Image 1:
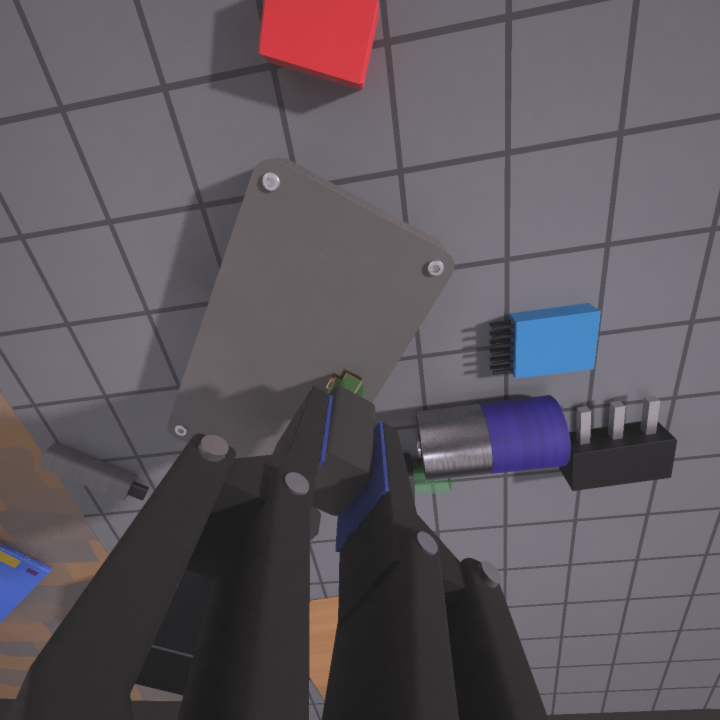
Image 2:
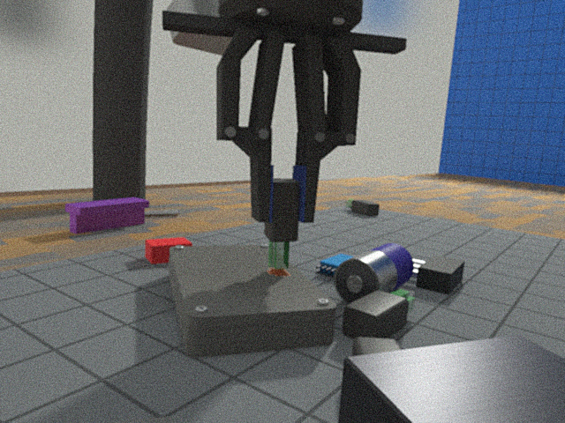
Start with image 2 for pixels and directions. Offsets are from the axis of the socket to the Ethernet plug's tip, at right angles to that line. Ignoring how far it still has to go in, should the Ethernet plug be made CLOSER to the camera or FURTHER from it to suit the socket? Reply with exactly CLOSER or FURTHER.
CLOSER
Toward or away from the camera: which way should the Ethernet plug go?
Toward the camera
